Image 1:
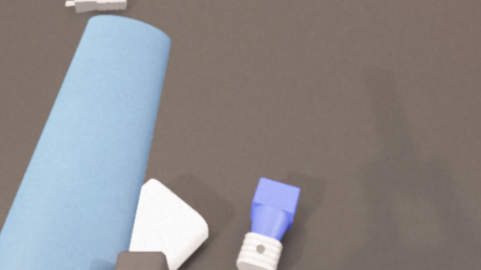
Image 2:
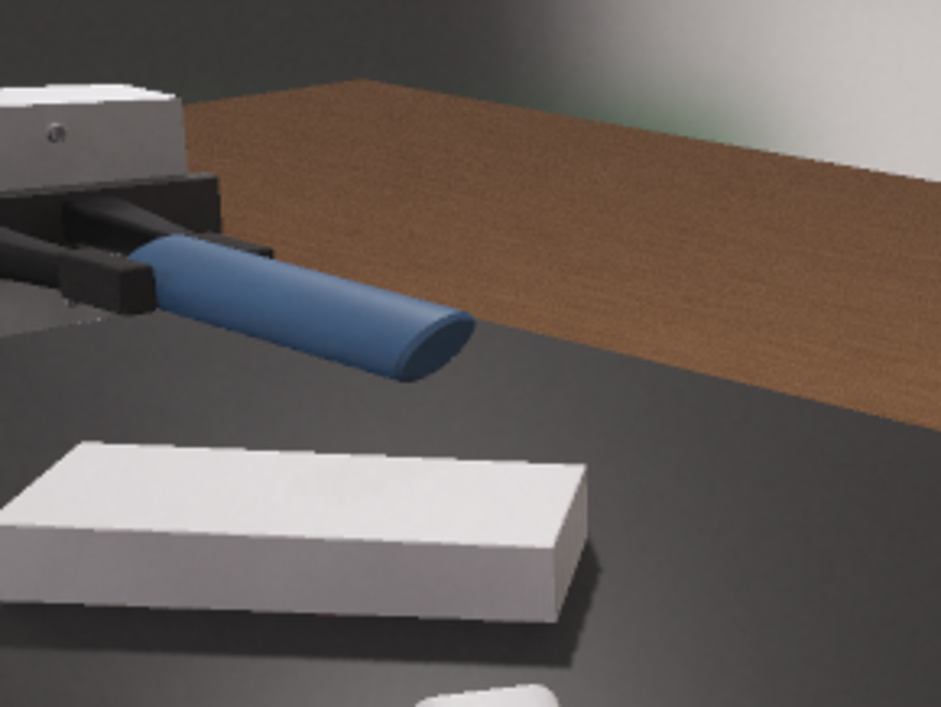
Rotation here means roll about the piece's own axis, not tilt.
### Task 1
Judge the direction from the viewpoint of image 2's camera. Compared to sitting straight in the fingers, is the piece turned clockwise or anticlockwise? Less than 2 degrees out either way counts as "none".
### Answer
Anticlockwise
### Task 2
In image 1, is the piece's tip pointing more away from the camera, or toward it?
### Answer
Away
